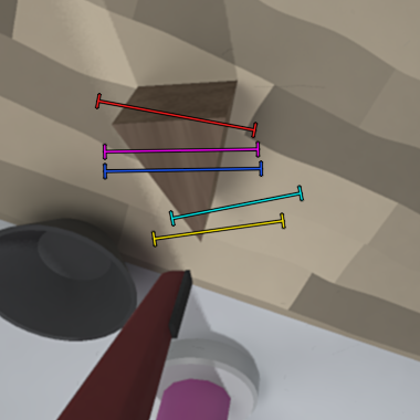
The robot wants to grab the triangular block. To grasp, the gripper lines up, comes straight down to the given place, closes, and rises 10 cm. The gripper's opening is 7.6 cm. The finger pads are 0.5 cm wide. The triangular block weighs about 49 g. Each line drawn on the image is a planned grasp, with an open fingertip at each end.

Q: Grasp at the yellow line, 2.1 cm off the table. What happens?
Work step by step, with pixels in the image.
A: Open fingertips: (154, 238) and (282, 220)
Way in: clear.
Between the pads: nothing. They close 0.7 cm to the side of it.
Answer: The fingers miss it, and close on air.
